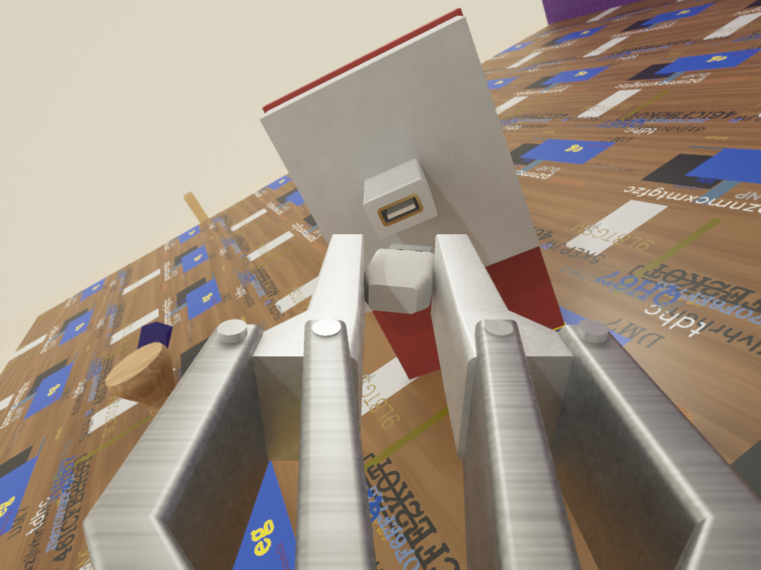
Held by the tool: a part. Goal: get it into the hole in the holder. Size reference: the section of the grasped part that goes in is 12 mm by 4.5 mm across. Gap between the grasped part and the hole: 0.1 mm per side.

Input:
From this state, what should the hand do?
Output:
Swing the part's tail end 10.4° right and 7.1° to the far side, pivoting on its tip. Turn it 24.6° counterclockwise, as seen from its tail end. Move the part 2 mm left and 5 mm to the near side. Then slide it straight in.

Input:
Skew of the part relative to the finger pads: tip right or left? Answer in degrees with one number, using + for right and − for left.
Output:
11.4

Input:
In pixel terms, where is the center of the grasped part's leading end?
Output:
(411, 252)

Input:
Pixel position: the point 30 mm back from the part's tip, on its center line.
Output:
(394, 293)

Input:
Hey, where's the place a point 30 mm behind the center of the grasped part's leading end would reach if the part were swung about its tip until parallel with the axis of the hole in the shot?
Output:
(419, 305)

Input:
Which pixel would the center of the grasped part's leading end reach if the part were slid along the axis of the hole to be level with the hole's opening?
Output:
(407, 223)
